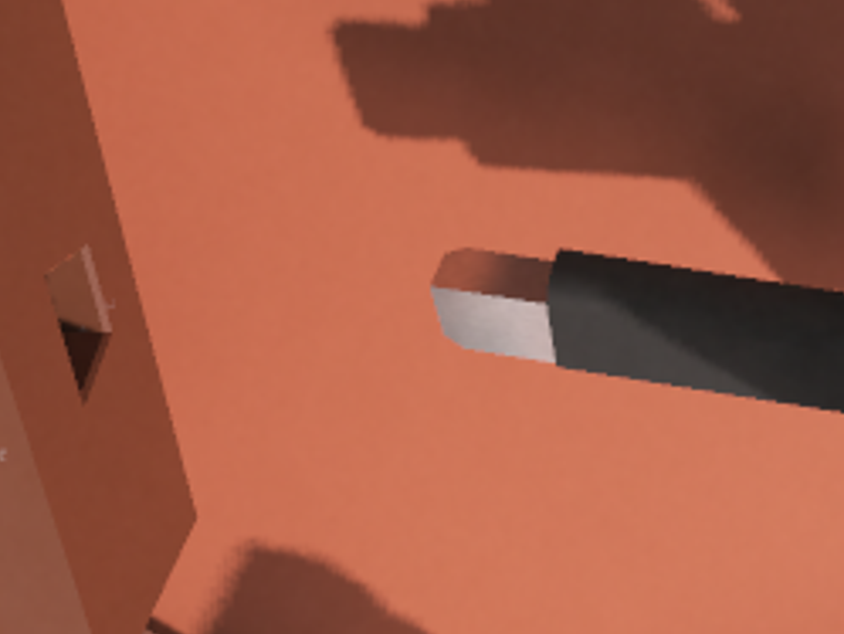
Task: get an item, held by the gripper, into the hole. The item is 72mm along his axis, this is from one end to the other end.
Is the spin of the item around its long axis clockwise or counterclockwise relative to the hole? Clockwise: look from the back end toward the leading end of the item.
counterclockwise
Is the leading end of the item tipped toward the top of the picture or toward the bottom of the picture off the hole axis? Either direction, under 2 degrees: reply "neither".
up
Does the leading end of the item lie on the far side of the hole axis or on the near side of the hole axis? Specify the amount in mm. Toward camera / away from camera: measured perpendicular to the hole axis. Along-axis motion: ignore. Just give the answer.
far side, 4.3 mm
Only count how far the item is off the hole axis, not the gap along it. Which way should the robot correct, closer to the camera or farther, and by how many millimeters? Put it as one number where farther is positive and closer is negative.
-4.3 mm
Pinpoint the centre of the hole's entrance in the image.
[82, 315]
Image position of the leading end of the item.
[443, 291]
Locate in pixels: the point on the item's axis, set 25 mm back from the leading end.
[774, 343]
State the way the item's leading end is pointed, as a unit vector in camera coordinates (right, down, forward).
[-0.99, -0.15, 0.05]
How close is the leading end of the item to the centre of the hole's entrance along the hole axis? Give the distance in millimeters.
24.9 mm
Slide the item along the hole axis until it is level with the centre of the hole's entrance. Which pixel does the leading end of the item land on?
[112, 282]
